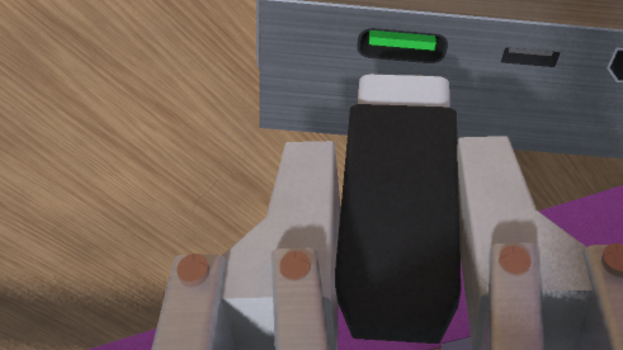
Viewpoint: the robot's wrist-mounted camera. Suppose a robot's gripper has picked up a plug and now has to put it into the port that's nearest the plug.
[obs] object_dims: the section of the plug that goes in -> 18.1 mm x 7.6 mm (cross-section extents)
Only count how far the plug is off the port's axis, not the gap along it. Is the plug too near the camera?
Yes
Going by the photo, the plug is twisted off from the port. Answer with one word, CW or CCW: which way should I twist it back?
CW
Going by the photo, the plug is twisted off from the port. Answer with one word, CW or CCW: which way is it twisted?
CCW
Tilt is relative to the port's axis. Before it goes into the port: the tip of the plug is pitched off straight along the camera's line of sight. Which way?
Toward the lens
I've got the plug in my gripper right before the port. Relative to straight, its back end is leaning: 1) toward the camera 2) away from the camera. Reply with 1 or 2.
2
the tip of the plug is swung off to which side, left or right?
right
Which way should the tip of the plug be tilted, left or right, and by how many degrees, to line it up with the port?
Left, 2 degrees
